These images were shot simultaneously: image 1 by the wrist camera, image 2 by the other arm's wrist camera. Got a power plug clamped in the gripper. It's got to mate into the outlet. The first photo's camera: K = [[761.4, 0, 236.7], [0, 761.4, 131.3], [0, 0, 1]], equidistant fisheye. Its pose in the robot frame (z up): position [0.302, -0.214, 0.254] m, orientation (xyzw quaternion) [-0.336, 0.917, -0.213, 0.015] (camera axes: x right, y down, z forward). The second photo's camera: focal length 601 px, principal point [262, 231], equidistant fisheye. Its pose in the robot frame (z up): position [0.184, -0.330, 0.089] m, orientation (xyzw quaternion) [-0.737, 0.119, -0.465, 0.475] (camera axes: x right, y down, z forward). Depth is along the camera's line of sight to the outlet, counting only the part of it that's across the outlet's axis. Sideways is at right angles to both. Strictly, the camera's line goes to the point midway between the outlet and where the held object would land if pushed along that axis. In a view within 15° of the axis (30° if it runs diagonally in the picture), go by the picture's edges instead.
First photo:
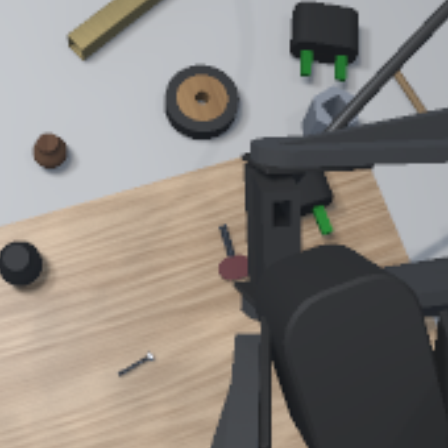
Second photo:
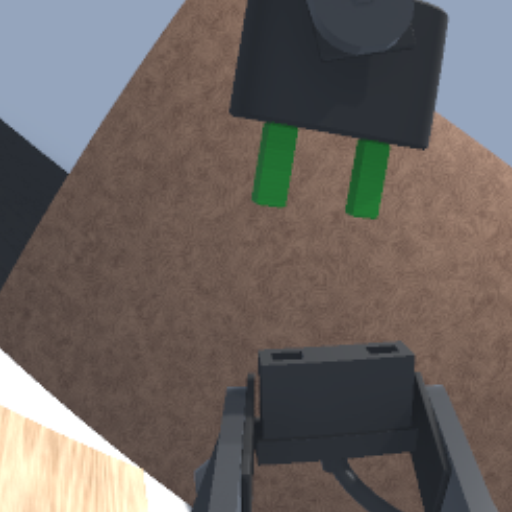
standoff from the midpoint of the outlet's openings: 32.2 mm
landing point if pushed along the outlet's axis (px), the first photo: [283, 268]
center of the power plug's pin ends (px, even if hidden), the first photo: [308, 321]
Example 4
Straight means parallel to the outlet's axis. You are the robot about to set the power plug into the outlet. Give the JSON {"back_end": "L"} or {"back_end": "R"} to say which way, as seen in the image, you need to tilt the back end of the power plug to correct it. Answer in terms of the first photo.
{"back_end": "L"}
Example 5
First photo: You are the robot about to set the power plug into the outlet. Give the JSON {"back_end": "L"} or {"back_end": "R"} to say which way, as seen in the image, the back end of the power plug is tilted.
{"back_end": "R"}
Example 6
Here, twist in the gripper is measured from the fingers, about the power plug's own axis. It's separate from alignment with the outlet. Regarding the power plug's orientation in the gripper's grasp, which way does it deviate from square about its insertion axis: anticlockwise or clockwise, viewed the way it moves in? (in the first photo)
Anticlockwise
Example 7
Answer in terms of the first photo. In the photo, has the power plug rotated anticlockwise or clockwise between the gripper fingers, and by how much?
It has rotated 16° anticlockwise between the fingers.
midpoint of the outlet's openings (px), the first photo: [282, 252]
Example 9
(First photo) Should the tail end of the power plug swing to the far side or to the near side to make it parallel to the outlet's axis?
far side
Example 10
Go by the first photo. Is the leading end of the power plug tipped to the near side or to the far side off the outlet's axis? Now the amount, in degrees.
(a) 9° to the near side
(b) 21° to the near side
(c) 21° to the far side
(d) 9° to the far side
d
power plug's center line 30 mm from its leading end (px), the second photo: [339, 71]
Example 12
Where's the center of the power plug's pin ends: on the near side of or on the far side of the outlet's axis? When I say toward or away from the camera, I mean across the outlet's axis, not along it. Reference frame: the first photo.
far side
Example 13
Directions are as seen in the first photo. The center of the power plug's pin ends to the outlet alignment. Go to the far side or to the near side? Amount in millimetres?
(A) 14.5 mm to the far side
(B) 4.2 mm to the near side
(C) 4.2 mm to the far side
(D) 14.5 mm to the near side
B
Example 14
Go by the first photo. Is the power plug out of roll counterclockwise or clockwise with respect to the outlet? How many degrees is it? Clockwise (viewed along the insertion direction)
counterclockwise, 14°
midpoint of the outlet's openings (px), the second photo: [335, 353]
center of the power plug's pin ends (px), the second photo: [316, 211]
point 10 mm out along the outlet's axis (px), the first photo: [289, 267]
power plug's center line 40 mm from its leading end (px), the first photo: [362, 382]
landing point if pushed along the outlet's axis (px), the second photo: [316, 354]
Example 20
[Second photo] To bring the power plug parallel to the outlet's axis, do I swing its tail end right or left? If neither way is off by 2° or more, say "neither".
left
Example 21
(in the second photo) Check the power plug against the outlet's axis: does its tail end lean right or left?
right
